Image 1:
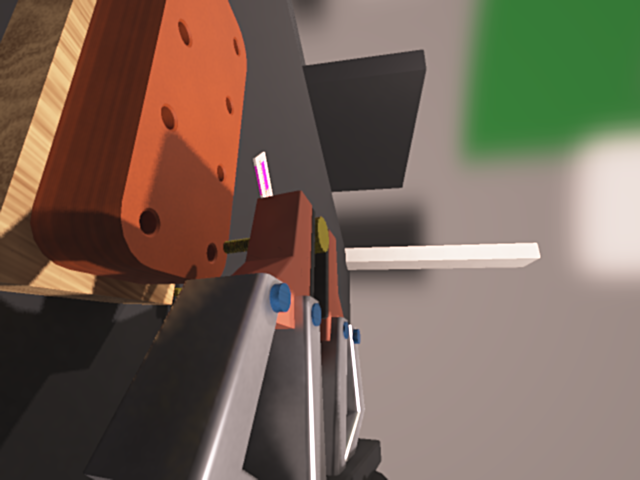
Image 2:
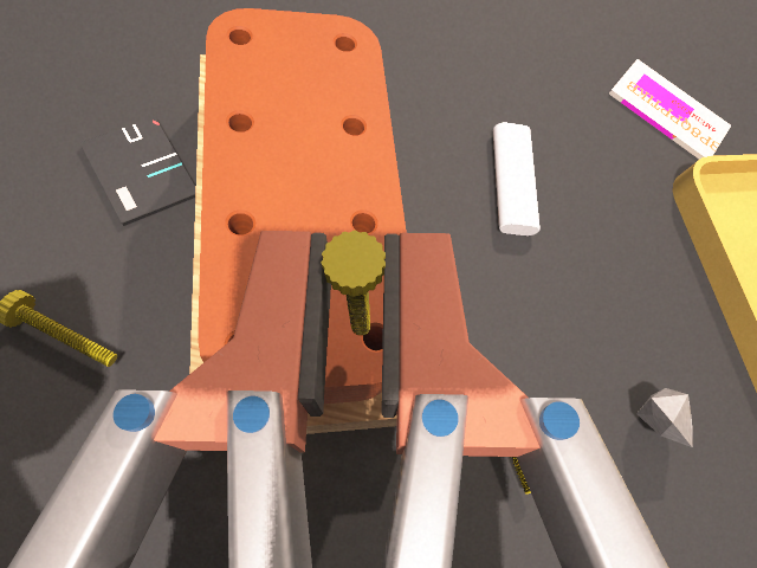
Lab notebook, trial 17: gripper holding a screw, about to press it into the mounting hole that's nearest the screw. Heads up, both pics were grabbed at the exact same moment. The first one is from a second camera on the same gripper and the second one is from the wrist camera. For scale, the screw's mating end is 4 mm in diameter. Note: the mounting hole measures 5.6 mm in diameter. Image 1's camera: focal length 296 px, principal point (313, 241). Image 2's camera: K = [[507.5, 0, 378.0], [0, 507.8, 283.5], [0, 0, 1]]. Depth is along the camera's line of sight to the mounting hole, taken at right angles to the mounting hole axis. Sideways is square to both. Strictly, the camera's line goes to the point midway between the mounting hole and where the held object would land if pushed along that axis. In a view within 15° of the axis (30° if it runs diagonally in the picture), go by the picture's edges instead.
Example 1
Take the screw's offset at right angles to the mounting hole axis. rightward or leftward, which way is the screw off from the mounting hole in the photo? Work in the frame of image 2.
leftward
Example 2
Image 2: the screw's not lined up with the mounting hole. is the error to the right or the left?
to the left
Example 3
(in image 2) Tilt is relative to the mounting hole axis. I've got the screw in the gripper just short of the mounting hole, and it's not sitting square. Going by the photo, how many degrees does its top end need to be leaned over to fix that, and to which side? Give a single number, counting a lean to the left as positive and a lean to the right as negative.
-10°
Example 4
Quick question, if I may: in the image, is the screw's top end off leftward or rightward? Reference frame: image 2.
It is off 10° leftward.
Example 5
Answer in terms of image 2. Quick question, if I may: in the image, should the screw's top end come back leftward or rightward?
It should come back 10° rightward.
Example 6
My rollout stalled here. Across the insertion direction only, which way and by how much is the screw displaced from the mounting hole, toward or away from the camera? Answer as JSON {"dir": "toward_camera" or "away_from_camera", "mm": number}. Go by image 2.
{"dir": "toward_camera", "mm": 2.0}
